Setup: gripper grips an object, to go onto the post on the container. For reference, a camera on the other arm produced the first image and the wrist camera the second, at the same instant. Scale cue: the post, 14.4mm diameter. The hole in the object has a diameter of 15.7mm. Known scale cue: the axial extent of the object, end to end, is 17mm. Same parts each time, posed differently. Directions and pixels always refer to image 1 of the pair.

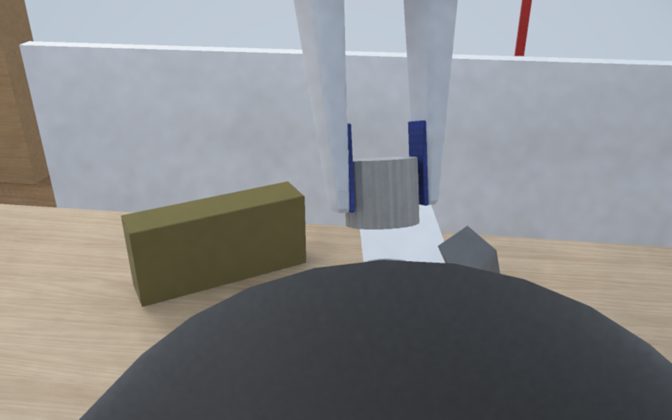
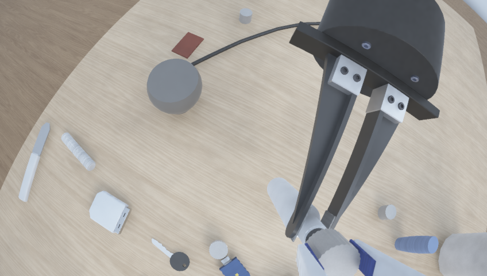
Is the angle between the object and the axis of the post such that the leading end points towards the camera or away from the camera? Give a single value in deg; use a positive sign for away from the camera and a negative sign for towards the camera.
0

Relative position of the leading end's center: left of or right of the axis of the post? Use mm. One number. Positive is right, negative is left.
0.0

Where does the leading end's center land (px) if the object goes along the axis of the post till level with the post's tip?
(384, 263)

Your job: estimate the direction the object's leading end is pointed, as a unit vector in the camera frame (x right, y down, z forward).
[0.05, 0.99, 0.12]

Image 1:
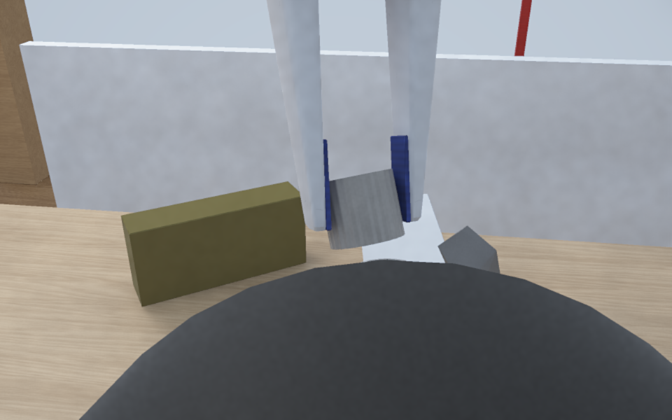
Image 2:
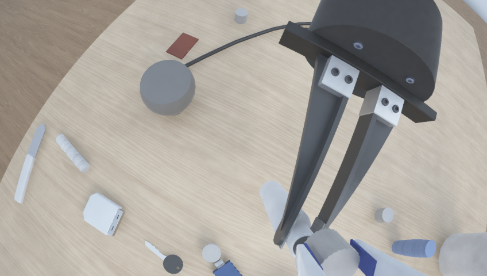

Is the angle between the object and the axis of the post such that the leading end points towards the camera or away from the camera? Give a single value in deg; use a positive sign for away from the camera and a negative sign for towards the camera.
-4

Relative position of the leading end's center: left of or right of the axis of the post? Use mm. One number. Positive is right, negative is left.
-4.0

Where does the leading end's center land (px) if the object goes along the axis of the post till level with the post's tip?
(368, 268)

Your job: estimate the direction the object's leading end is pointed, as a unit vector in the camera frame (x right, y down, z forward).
[0.20, 0.98, 0.04]

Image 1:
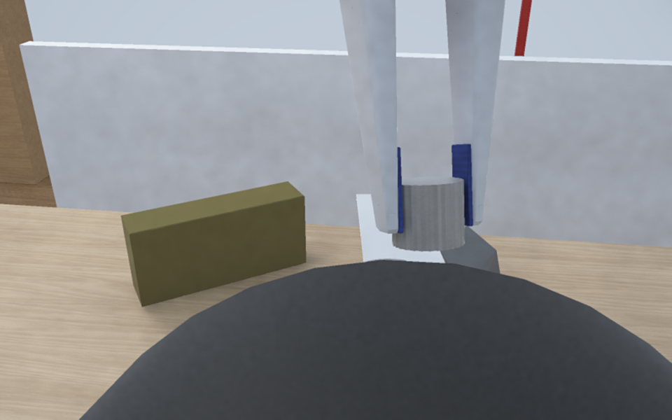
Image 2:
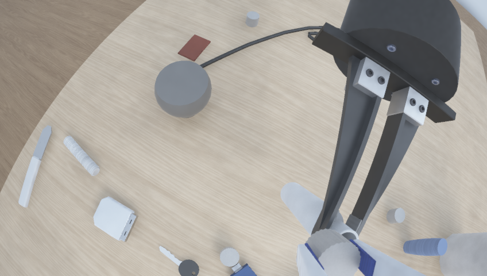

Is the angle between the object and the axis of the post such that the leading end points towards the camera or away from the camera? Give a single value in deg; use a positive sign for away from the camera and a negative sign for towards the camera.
2

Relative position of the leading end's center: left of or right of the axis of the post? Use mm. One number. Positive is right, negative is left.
12.1

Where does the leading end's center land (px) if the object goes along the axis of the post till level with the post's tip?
(428, 258)

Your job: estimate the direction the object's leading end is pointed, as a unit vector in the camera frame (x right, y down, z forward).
[0.05, 0.99, 0.16]
